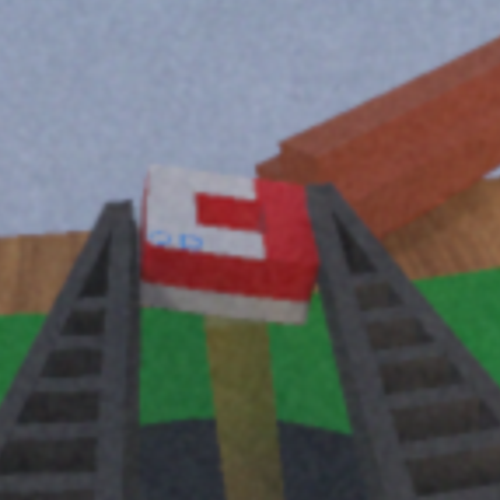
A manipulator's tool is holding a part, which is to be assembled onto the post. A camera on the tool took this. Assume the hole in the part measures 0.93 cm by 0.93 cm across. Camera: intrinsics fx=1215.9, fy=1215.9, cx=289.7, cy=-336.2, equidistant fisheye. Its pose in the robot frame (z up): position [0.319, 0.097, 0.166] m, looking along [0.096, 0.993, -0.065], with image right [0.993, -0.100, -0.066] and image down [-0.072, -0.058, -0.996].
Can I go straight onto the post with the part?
No. Tilt the part's tail end 15° left, pivoting on its bottom. Shift the part 1.7 mm right and 2.0 mm farther from the camera. Then guide it straight on.
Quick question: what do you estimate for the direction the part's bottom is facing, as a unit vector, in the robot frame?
[-0.26, 0.01, -0.97]
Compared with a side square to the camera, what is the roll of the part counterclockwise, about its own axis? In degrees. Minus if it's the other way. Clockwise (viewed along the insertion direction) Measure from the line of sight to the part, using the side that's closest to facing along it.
9
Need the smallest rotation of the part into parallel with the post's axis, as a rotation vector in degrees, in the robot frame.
[-1, -15, 0]
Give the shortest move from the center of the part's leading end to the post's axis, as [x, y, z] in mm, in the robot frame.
[1.7, 2.0, 0.0]
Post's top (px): (234, 308)
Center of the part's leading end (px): (217, 272)
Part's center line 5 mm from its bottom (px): (224, 242)
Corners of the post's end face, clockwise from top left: (202, 295), (262, 289), (267, 322), (204, 327)
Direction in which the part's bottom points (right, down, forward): [-0.20, 0.98, 0.05]
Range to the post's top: 17.4 cm
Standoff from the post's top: 7.5 mm
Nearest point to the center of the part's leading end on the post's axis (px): (229, 264)
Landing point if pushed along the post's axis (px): (222, 317)
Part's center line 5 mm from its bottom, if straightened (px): (214, 241)
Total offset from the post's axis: 2.6 mm
